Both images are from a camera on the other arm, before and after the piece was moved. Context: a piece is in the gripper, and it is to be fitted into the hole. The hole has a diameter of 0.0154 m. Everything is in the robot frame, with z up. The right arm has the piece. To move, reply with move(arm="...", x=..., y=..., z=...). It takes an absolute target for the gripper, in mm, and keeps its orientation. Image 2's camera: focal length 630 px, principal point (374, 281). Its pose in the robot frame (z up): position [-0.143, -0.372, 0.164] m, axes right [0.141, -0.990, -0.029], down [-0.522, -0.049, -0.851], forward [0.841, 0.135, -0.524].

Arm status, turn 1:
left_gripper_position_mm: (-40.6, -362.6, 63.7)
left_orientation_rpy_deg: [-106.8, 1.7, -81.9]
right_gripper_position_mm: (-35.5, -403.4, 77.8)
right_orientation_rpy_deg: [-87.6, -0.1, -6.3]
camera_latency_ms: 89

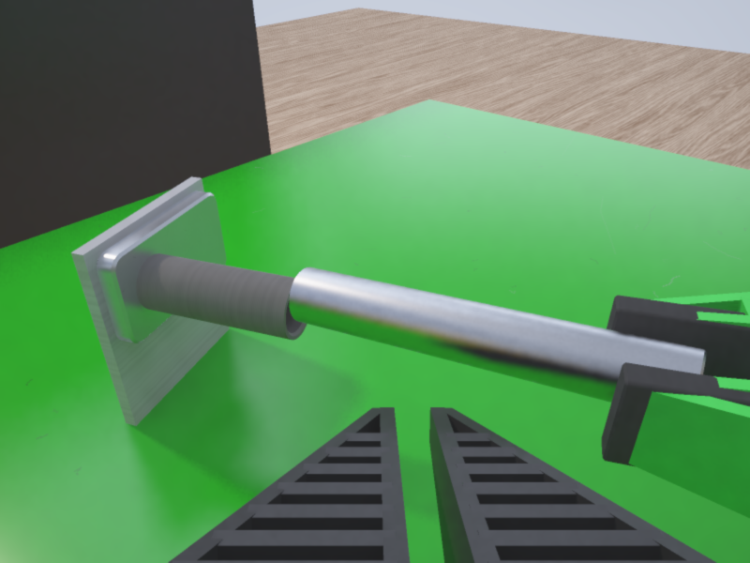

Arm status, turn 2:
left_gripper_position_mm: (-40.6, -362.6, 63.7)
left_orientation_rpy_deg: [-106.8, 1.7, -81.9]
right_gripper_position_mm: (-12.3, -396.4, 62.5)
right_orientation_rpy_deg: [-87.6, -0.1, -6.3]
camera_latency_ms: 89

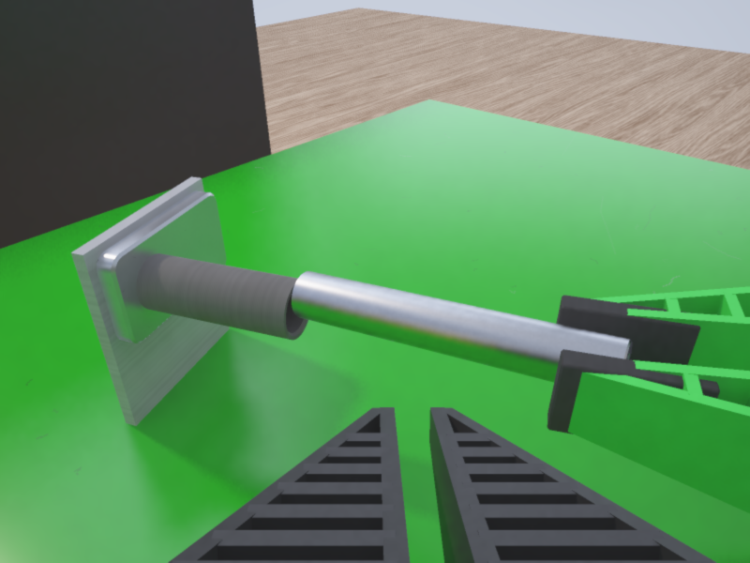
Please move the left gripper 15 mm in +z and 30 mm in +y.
move(arm="left", x=-40.6, y=-332.6, z=78.7)

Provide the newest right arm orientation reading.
[-87.6, -0.1, -6.3]
